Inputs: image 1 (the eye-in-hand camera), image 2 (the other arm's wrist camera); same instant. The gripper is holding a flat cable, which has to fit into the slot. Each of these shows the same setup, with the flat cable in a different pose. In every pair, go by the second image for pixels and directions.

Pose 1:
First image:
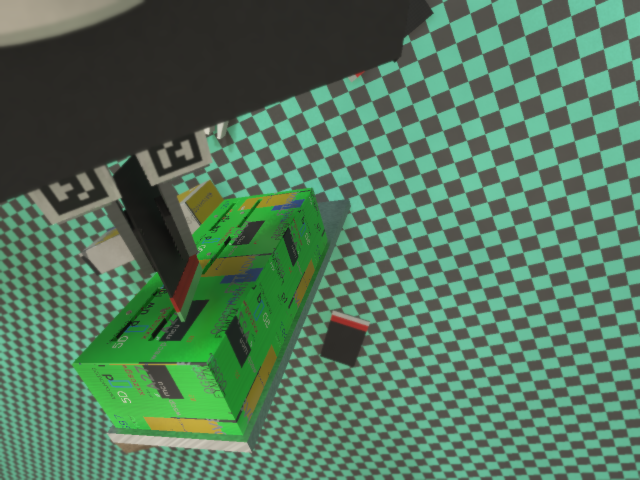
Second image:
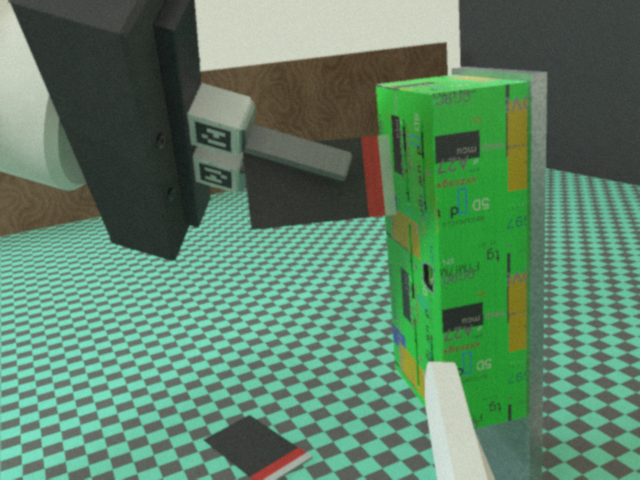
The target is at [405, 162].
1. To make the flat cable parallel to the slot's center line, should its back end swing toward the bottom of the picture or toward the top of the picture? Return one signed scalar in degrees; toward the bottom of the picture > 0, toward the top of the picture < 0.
2.9

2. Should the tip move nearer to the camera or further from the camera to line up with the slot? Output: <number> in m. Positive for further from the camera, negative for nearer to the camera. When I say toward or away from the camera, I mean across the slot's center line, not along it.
-0.0076

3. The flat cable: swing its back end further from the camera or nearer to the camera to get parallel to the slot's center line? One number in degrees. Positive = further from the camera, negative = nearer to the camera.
-2.1

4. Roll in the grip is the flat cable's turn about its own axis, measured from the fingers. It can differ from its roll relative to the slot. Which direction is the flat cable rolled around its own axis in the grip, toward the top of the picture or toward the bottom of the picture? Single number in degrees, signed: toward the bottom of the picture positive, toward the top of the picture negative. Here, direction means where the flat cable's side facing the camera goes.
27.4

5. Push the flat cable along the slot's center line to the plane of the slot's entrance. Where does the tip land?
[399, 173]

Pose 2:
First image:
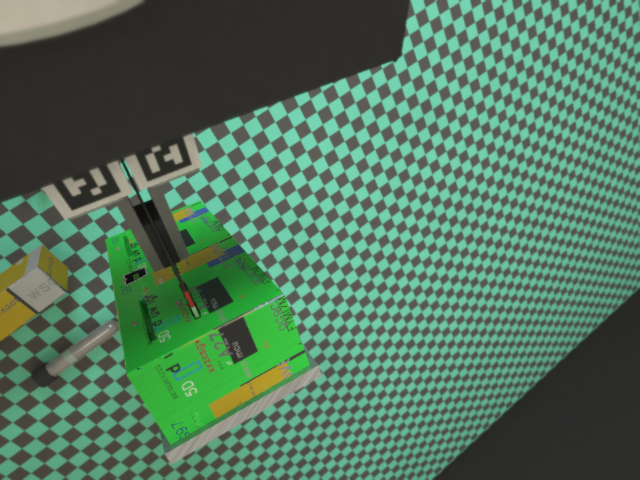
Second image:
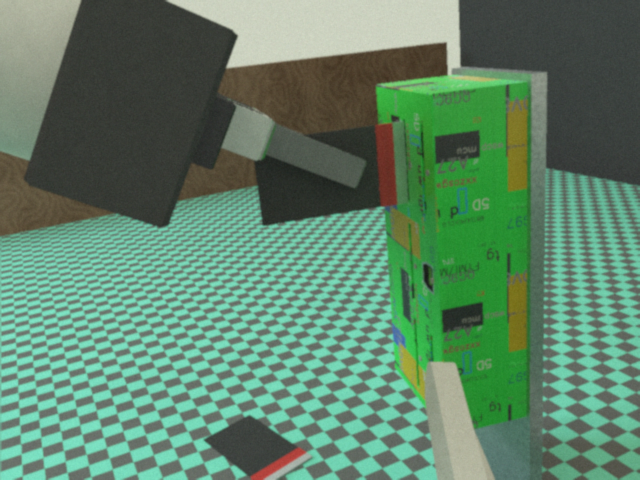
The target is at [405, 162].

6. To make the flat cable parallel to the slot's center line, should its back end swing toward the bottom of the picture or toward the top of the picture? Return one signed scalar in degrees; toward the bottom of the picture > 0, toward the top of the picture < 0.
0.0

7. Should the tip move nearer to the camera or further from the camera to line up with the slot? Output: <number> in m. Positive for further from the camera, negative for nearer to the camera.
0.0000

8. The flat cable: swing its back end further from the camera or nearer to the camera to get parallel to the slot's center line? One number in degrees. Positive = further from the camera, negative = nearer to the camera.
0.0

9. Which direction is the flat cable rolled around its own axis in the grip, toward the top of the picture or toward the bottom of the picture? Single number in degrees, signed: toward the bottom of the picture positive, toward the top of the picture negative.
0.0

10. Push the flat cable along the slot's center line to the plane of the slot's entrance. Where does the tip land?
[405, 162]

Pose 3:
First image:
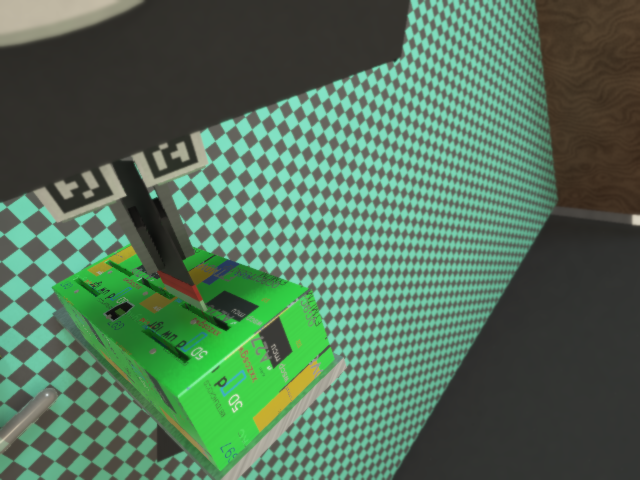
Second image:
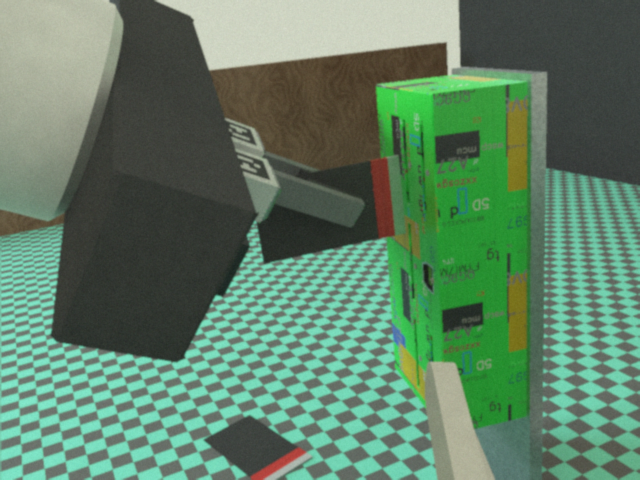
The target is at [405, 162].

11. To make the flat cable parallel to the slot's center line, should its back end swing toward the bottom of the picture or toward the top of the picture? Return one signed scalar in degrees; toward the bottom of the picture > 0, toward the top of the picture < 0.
-2.5

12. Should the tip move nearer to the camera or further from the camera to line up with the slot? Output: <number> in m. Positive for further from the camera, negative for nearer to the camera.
-0.0033

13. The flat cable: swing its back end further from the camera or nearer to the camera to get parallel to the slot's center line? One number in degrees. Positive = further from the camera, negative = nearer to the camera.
-0.7

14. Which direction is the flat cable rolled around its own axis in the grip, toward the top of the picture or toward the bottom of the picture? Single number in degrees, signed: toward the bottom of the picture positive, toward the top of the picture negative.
-17.1

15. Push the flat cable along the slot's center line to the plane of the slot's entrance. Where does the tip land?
[407, 194]

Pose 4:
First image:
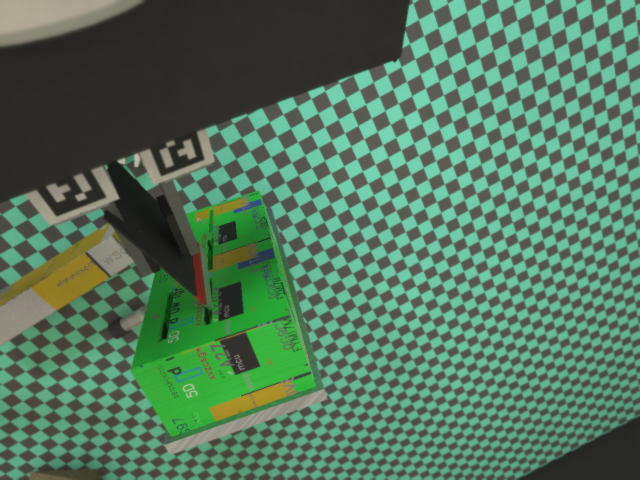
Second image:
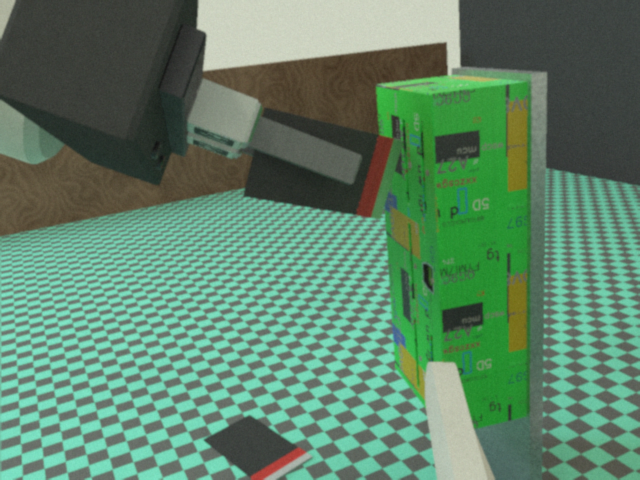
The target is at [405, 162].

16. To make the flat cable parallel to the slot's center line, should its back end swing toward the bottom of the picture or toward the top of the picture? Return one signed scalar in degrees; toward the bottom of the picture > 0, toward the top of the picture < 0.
16.9

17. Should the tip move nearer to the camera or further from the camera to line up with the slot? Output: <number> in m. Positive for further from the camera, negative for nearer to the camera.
-0.0027

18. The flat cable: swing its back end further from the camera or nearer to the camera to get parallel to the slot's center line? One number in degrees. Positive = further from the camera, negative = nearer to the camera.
16.8

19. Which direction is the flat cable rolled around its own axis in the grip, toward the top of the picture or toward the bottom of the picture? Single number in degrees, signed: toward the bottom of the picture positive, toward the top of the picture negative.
15.7

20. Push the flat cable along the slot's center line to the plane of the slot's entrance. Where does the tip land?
[405, 178]
